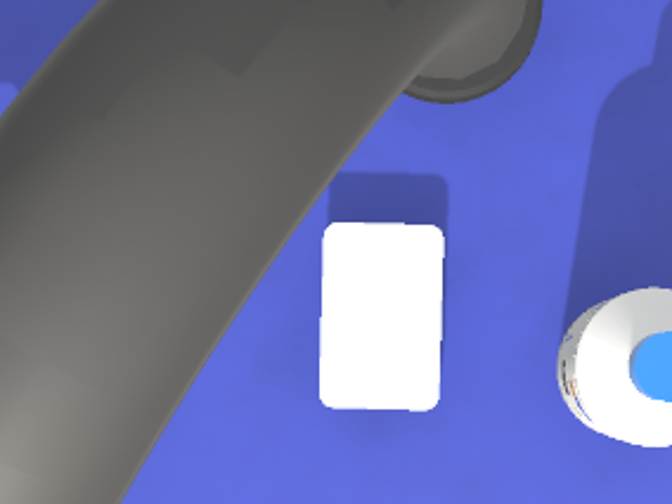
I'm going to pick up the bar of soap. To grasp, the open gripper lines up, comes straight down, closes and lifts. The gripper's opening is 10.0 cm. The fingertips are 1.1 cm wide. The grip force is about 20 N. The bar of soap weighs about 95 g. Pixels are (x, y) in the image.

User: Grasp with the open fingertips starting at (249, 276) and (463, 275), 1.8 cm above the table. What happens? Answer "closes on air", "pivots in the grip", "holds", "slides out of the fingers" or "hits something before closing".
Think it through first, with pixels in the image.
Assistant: Way in: clear.
The fingers overlap it by 0.7 cm from their tips.
Width at the pads: 5.6 cm
Once gripped, the pads press on it about 5° from head-on.
Weight: about 95 g
Center of mass: (381, 317), 1.9 cm horizontally from the middle of where it's gripped
The pads can hold that.
Answer: holds
